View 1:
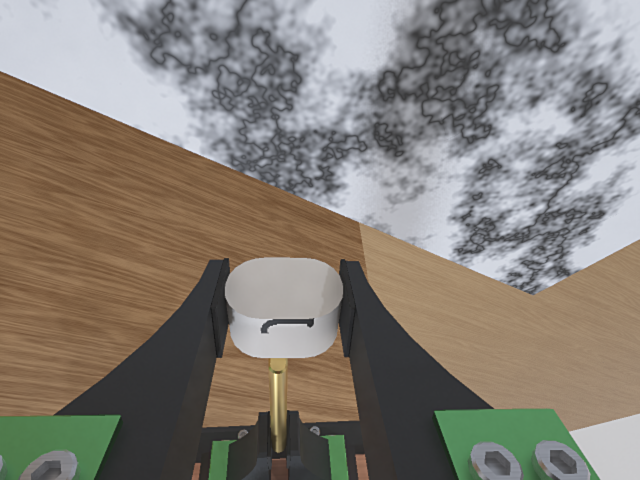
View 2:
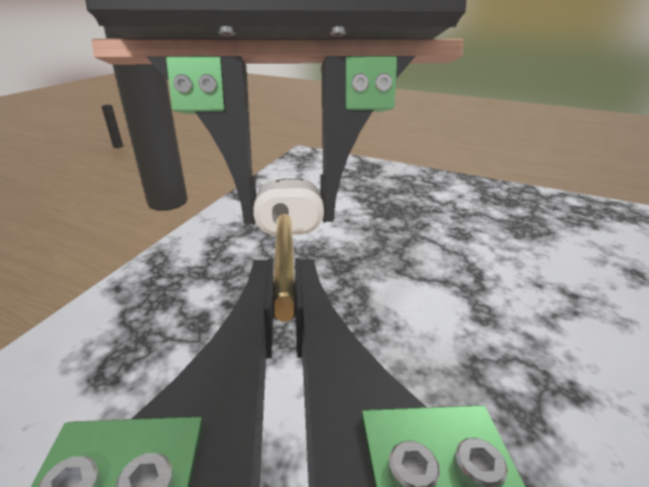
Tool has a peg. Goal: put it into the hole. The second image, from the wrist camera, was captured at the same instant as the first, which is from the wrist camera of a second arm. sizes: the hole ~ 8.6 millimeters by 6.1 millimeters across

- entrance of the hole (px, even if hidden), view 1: [271, 331]
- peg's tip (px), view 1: [278, 359]
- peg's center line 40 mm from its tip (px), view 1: [278, 428]
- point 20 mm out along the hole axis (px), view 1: [272, 376]
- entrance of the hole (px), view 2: [280, 214]
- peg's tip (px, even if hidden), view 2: [284, 224]
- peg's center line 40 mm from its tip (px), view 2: [284, 285]
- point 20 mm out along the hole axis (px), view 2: [279, 236]
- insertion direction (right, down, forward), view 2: [-0.07, -0.41, 0.91]
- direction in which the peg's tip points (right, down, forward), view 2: [-0.07, -0.41, 0.91]
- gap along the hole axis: 11 mm
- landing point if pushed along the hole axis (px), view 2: [284, 212]
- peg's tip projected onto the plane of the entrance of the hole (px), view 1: [277, 333]
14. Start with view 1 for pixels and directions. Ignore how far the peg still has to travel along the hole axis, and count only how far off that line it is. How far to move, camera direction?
1 mm away from the camera.
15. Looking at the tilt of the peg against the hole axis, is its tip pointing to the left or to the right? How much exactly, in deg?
0°
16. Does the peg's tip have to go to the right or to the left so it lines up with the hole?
left
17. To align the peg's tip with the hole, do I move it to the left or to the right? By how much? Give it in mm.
left, 1 mm
